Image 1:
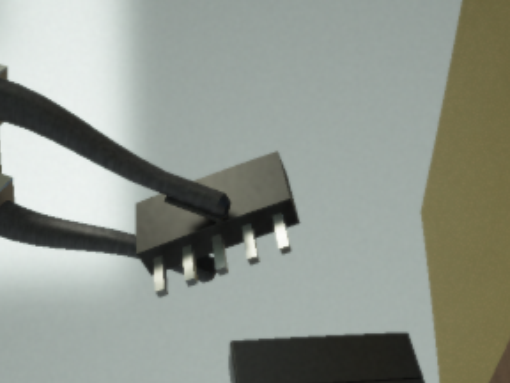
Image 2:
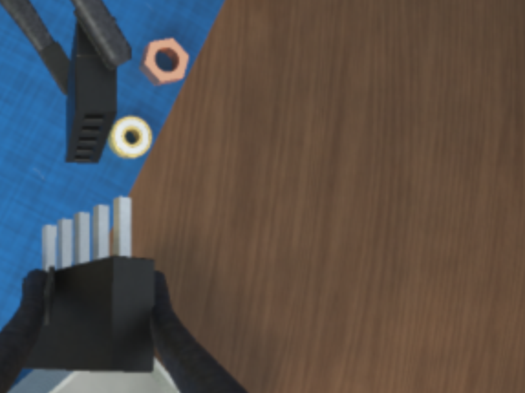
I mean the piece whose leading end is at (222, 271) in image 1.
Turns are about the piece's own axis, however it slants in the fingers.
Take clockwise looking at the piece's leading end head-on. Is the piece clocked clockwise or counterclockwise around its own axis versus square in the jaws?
Counterclockwise
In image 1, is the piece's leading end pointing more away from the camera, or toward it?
Toward
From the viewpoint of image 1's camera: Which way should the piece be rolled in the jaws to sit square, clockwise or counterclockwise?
Clockwise
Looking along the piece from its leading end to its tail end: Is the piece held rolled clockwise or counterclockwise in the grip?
Counterclockwise
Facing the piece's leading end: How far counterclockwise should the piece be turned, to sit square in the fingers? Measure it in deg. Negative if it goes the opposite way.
-29
